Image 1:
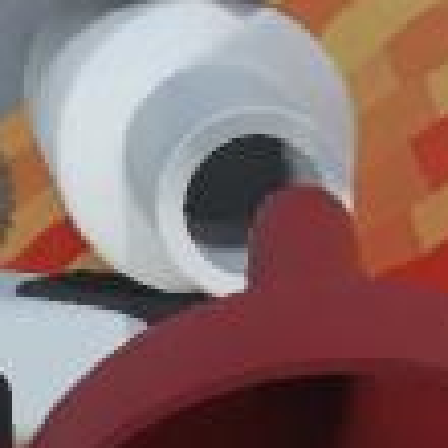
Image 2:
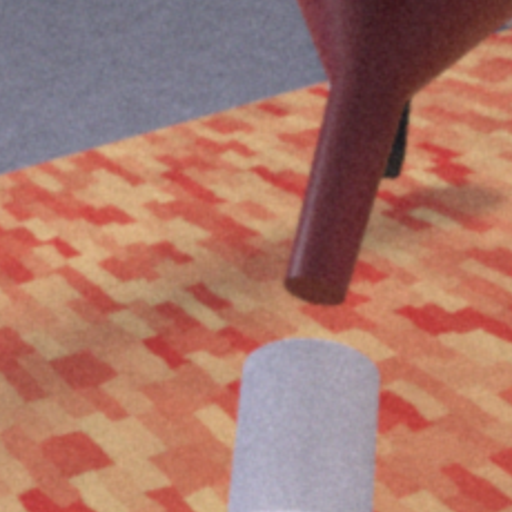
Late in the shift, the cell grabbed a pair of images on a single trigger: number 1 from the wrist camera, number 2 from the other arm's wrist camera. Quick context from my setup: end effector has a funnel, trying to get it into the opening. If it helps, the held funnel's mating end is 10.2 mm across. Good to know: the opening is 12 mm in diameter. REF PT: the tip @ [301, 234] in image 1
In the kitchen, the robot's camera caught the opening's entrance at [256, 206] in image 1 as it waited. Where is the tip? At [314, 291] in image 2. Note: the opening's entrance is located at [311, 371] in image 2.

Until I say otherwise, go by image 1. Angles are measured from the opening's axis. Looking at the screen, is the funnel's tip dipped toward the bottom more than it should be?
No
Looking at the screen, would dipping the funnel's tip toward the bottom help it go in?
Yes
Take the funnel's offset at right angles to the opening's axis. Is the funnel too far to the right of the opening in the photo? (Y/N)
Y
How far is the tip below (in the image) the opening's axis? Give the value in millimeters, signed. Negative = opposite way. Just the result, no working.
0
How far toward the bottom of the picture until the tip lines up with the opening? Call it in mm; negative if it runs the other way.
0
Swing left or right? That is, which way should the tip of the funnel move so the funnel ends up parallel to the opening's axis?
Left
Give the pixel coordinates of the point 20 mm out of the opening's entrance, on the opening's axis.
[302, 262]
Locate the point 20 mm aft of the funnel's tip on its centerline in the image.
[312, 344]
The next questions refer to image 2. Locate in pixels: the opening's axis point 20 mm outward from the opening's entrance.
[321, 236]
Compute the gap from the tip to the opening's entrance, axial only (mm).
12
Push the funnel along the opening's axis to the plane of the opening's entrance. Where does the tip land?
[307, 377]
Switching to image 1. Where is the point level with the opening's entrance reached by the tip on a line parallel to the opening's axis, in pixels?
[273, 200]
